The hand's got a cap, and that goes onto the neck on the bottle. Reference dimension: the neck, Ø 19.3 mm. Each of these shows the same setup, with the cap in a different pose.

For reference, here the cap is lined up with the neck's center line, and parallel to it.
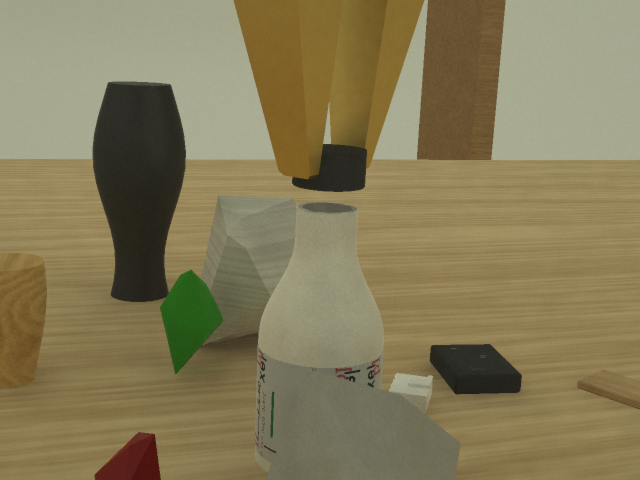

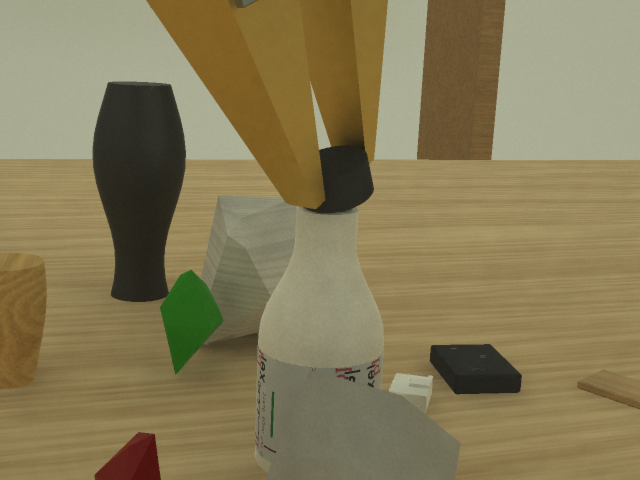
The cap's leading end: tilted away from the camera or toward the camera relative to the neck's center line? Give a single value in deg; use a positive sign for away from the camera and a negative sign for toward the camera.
+17
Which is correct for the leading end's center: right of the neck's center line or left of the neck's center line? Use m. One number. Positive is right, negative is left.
+0.0031
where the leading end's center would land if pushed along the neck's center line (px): [337, 209]
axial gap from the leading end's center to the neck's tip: 0.0043 m
